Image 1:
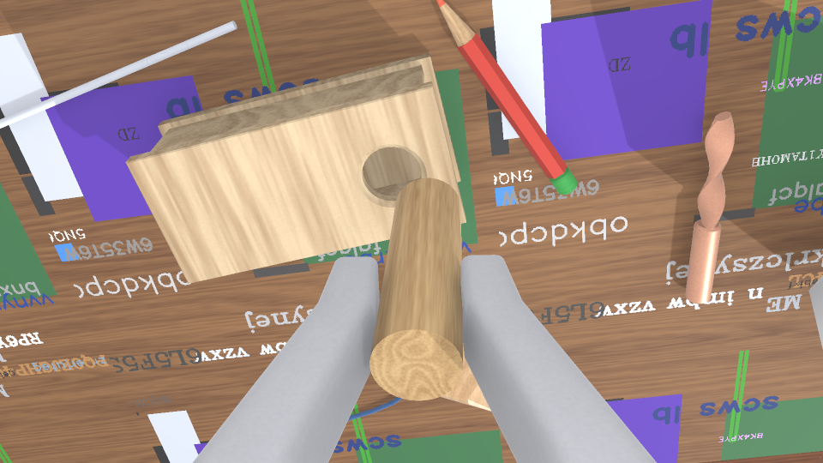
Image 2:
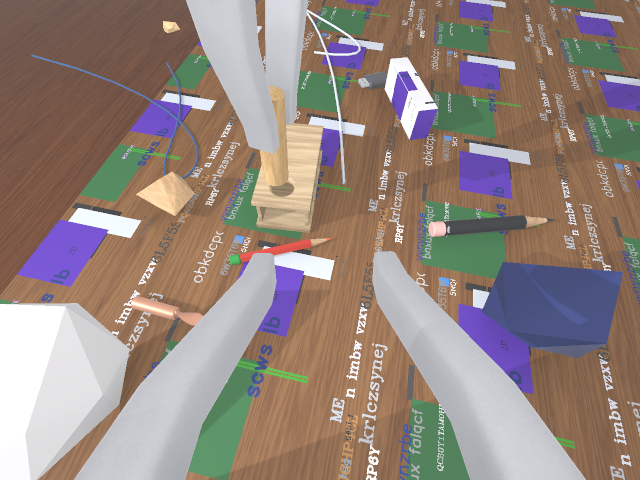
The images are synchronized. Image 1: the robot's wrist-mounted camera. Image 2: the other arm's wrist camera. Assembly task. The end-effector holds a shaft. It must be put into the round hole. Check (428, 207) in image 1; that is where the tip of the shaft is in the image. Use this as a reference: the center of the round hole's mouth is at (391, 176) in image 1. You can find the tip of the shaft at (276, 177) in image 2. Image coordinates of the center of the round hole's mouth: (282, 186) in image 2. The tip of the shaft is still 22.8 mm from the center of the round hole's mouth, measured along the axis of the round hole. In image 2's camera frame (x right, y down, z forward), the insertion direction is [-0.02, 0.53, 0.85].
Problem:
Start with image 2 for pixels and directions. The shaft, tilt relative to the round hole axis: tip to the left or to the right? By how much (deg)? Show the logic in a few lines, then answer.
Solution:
Tip at (276, 177)
20 mm back along its center line: (274, 156)
If it were straight, that would be at (273, 157)
The difference has a component of 0.7 px to the right
At about 1.44 px/mm, that's 0.7 / 1.44 = 0.5 mm
Its tail end leans asin(0.5 / 20) = 1° that way, so its tip points to the left
So: left, 1°
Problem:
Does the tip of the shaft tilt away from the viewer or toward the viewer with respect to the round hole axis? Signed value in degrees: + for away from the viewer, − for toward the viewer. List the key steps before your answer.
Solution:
If it were straight, the shaft would be seen about 43° from end-on
It's seen about 46° from end-on
Its tail end leans 46 - 43 = 3° away from the viewer, so its tip points toward the viewer
So: -3
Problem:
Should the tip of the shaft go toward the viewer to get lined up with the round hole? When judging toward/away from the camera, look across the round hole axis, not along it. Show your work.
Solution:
Image 2: tip at (276, 177), round hole at (282, 186)
Image 1: tip at (428, 207), round hole at (391, 176)
Let g be the gap along the axis, d the offset away from image 2's camera, and s the offset to the right in image 2
s ≈ -4.3 mm
In image 2 it looks 7.3 mm out along the axis: 0.66 g + 0.75 d + 0.01 s = 7.3
In image 1 it looks 11.0 mm across the axis (right is positive): -0.83 d - 0.56 s = 11.0
Solving: g = 22.9 mm, d = -10.4 mm
So: no
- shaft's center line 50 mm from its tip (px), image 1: (420, 315)
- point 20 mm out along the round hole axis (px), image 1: (389, 206)
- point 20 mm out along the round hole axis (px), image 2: (280, 169)
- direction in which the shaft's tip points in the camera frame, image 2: [-0.04, 0.57, 0.82]
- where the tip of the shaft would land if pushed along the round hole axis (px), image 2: (278, 196)
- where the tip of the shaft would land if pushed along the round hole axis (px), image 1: (426, 172)
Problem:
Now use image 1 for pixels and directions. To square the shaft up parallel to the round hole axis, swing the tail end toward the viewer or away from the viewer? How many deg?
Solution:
0°
